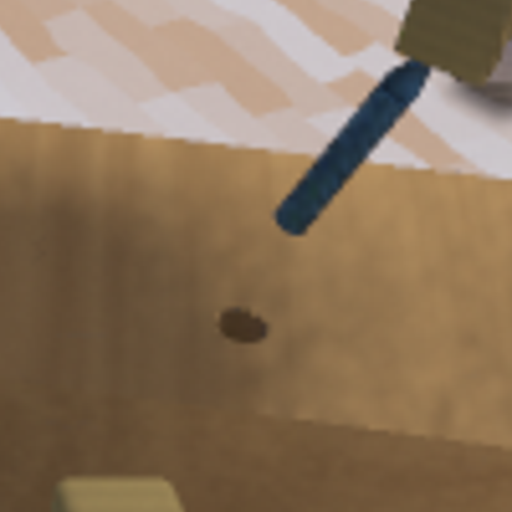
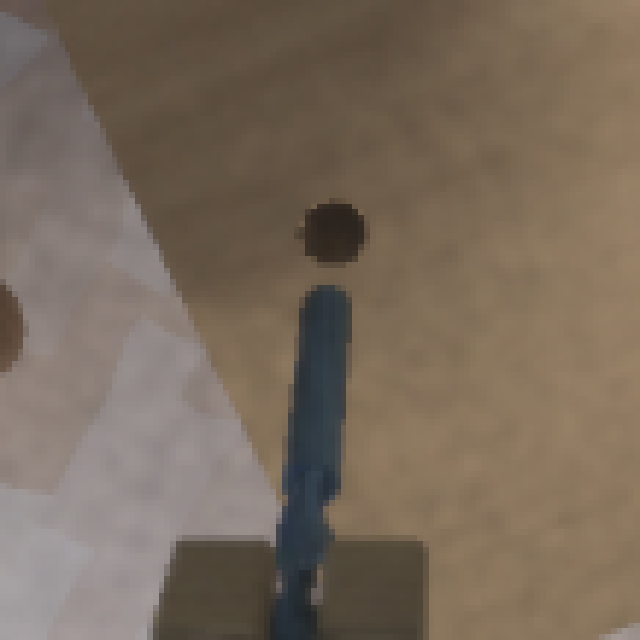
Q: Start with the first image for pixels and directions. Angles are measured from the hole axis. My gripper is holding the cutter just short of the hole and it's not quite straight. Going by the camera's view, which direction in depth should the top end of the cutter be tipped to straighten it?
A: Away from the camera
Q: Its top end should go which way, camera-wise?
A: Away from the camera.
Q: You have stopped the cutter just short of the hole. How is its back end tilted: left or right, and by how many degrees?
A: Right, 19.1°
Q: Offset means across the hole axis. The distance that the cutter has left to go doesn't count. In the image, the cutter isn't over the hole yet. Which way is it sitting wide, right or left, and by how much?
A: Right, 2.7 mm
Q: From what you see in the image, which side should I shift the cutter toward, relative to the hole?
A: The left
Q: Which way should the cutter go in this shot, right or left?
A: It should go left.
